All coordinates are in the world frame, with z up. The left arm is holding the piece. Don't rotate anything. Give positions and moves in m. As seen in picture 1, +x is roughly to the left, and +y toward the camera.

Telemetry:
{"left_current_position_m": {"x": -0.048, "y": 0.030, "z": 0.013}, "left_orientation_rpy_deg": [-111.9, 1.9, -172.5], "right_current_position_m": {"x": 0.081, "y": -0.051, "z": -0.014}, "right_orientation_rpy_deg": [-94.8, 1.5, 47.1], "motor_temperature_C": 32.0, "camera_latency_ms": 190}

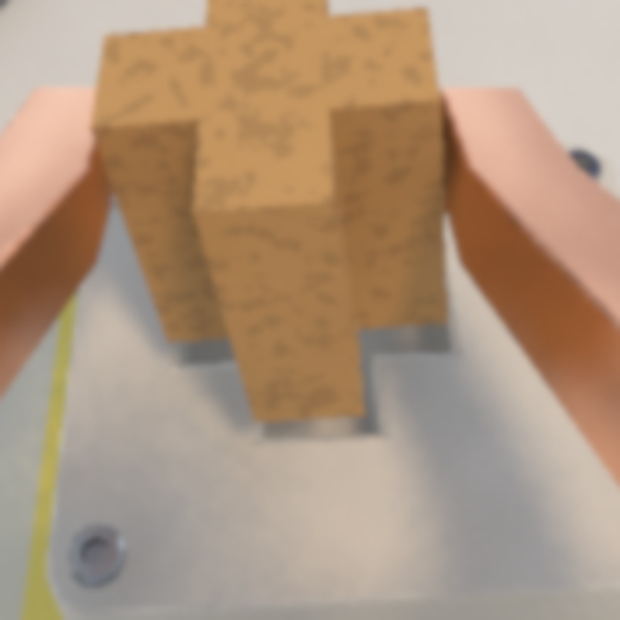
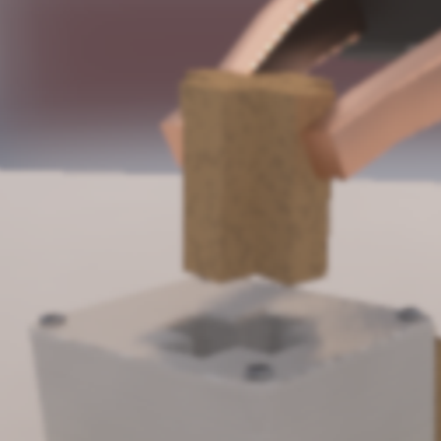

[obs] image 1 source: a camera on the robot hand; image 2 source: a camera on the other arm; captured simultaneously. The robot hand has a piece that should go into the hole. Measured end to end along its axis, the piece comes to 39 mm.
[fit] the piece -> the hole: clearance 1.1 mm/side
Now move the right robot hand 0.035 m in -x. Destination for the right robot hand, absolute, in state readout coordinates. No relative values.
{"x": 0.046, "y": -0.051, "z": -0.014}
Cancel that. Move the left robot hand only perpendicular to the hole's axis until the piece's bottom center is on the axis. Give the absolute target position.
{"x": -0.048, "y": 0.024, "z": 0.013}
